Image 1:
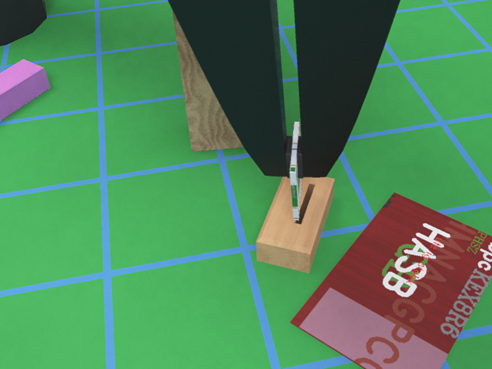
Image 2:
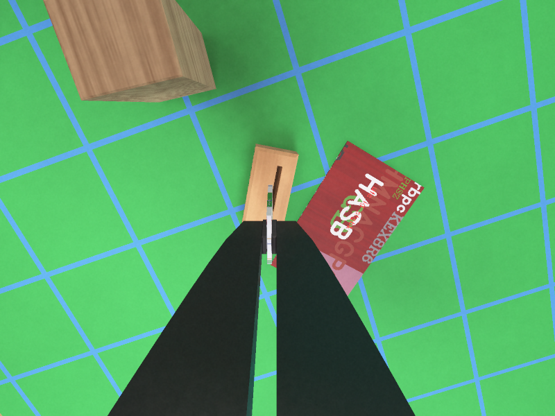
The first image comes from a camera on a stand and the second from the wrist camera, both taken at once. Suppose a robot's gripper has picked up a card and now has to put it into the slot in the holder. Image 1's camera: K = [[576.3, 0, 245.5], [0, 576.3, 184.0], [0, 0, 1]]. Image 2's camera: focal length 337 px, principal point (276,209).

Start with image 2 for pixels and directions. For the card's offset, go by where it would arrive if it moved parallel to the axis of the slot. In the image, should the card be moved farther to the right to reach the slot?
Yes
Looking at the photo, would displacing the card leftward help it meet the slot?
No
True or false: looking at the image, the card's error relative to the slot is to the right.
False
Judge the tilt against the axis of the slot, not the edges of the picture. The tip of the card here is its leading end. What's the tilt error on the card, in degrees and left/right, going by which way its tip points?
3° right
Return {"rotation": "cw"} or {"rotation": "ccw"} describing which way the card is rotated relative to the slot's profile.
{"rotation": "ccw"}
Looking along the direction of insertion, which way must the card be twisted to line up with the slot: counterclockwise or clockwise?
clockwise
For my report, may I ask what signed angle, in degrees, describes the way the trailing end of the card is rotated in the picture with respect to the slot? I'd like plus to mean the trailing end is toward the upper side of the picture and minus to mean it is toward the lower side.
-10°
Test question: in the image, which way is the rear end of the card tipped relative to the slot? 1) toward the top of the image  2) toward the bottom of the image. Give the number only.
2
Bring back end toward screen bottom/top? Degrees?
Toward screen top, 10°
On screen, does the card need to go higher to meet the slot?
Yes
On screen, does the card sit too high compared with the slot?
No
